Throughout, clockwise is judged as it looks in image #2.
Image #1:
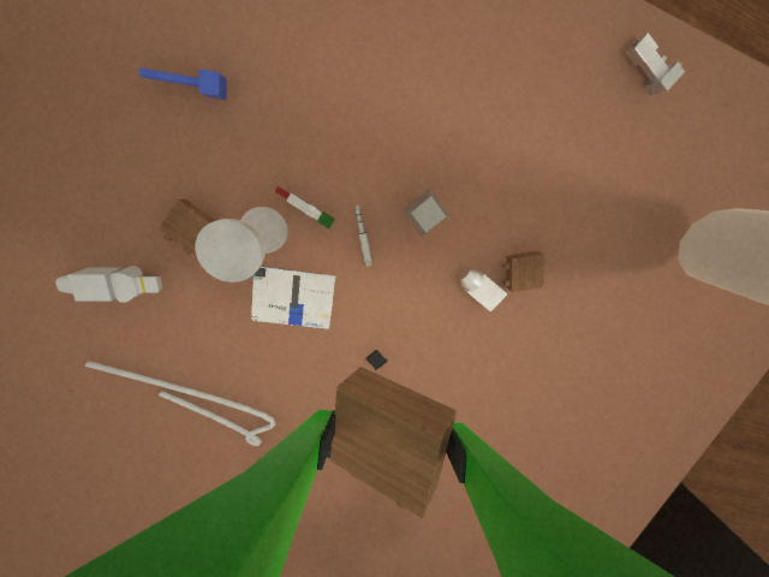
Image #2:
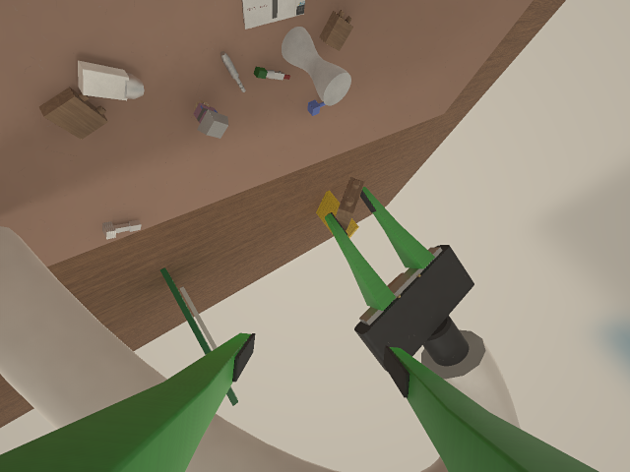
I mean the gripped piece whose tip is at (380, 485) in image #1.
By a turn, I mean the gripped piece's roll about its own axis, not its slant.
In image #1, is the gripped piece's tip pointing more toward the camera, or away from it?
away
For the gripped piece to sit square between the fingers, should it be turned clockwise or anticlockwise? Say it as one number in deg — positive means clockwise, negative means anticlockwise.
28
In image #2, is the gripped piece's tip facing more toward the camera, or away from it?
toward
